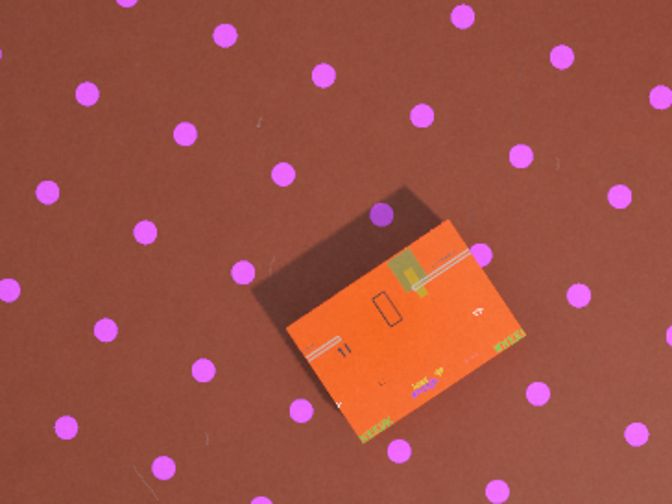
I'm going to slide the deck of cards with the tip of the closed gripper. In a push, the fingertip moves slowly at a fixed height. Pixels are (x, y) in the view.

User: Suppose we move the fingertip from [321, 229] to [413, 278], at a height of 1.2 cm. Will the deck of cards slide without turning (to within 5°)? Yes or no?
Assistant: No
